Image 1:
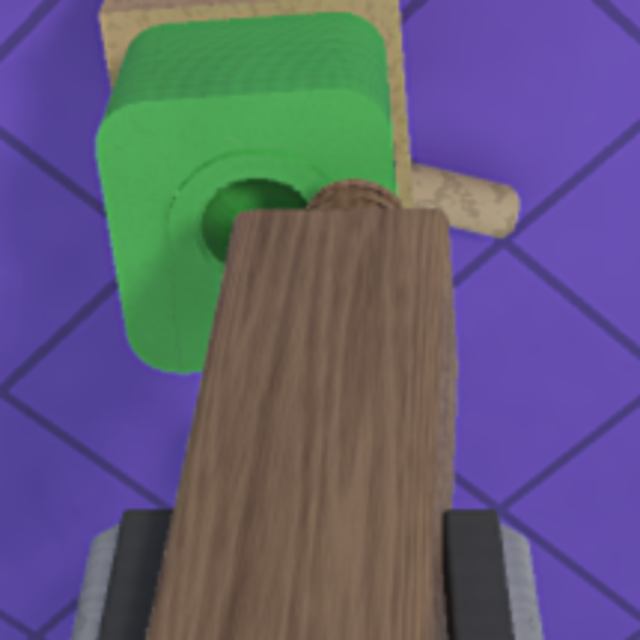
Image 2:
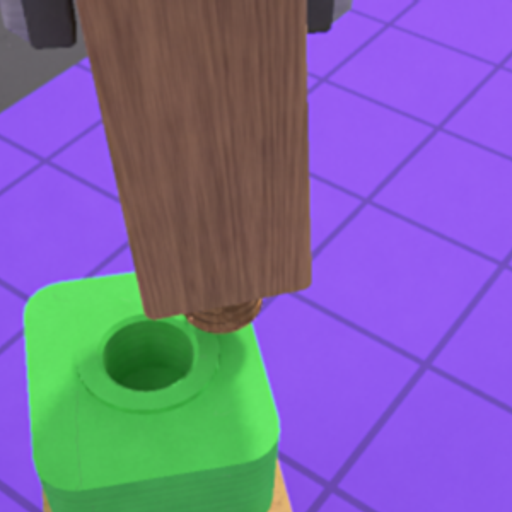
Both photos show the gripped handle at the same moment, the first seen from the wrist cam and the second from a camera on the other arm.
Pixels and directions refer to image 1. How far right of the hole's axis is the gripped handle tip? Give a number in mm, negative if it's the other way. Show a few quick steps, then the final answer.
Tip at (357, 220), hole at (258, 231)
Gap along the axis ≈ 5.4 mm
Pushed straight in, it lands at (356, 198)
Its miss has a component of 96.7 px right
Scale that way ≈ 6.62 px/mm
Offset = 96.7 / 6.62 = 14.6 mm
Final answer: 14.6

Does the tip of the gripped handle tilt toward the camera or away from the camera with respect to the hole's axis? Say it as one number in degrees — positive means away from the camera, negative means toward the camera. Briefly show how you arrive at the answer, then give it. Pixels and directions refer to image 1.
Tip at (357, 220)
50 mm back along its center line: (322, 507)
If it were straight, that would be at (358, 495)
The difference has a component of 15.1 px away from the camera
At about 6.96 px/mm, that's 15.1 / 6.96 = 2.2 mm
Its tail end leans asin(2.2 / 50) = 3° that way, so its tip points toward the camera
Final answer: -3

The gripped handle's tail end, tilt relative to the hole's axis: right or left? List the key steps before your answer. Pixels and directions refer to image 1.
Tip at (357, 220)
50 mm back along its center line: (322, 507)
If it were straight, that would be at (358, 495)
The difference has a component of 35.0 px left
At about 9.02 px/mm, that's 35.0 / 9.02 = 3.9 mm
Its tail end leans asin(3.9 / 50) = 4° that way, so its tip points right
Final answer: left

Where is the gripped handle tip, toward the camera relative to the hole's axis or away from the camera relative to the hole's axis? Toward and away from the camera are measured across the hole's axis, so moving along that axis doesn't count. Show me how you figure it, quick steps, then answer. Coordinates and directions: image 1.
Image 1: tip at (357, 220), hole at (258, 231)
Image 2: tip at (222, 303), hole at (147, 351)
Let g be the gap along the axis, d the offset away from image 1's camera, and s the offset to the right in image 1
s ≈ 14.6 mm
In image 1 it looks -2.8 mm out along the axis: 0.59 g + 0.8 d - 0.05 s = -2.8
In image 2 it looks 7.4 mm out along the axis: 0.64 g - 0.76 d - 0.07 s = 7.4
Solving: g = 5.4 mm, d = -6.6 mm
Final answer: toward
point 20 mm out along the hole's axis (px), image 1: (248, 320)
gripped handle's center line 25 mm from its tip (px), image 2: (210, 204)
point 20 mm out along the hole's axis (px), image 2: (138, 276)
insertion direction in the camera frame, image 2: [-0.01, 0.58, 0.81]
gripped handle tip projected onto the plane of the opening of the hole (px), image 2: (222, 322)

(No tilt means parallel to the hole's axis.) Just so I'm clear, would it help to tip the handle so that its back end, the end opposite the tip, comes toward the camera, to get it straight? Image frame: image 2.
No

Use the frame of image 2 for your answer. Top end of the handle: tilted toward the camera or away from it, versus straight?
Toward
